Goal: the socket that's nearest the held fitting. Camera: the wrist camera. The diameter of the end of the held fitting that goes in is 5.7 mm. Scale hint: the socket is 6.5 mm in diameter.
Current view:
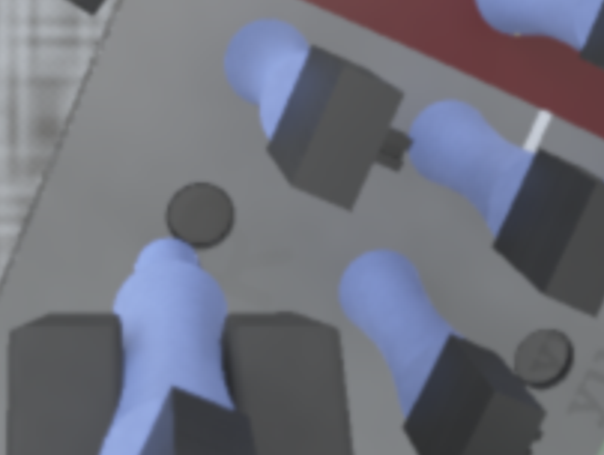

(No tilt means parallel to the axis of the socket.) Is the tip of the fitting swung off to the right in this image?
Yes.

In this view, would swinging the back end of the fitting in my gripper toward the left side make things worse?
Yes

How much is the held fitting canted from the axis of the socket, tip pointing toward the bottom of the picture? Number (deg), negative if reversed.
1
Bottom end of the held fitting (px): (168, 269)
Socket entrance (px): (200, 216)
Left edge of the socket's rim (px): (169, 216)
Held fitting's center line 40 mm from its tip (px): (176, 445)
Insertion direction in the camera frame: [0.02, -0.25, 0.97]
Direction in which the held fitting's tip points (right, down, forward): [0.06, -0.24, 0.97]
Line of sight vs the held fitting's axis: 15 degrees

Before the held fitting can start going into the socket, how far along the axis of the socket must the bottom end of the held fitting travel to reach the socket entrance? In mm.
Can't tell exactly when looking along the axis: probably 17 to 32 mm. A side view would help.
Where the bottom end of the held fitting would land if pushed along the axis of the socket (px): (157, 213)
